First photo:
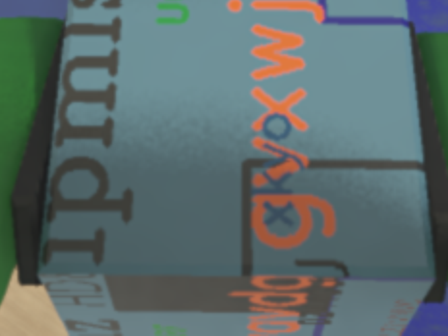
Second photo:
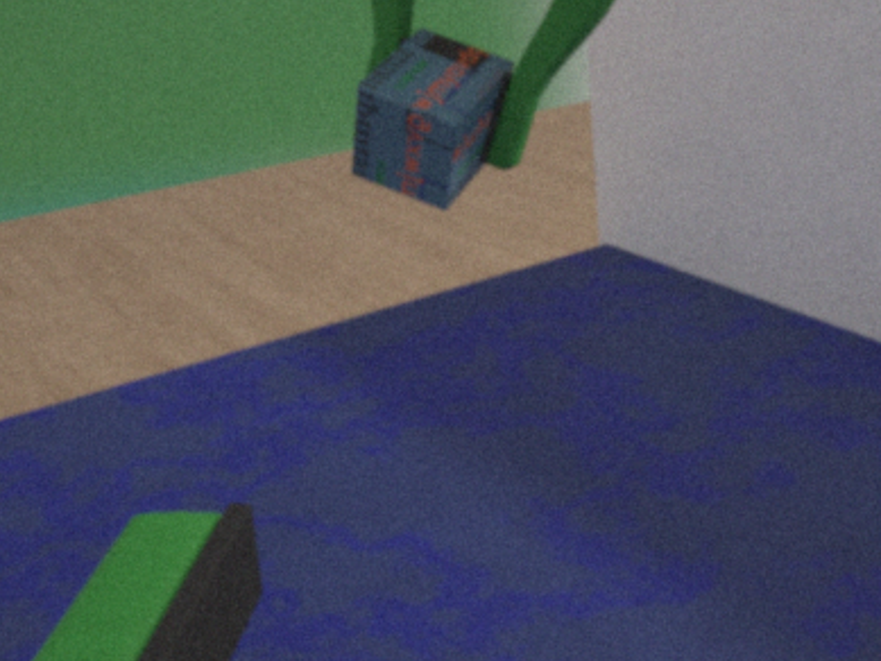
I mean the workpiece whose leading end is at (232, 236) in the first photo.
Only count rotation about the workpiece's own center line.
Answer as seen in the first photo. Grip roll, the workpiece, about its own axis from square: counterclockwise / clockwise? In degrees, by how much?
counterclockwise, 2°
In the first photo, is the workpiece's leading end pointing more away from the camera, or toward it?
away
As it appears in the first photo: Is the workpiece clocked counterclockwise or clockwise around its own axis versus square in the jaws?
counterclockwise
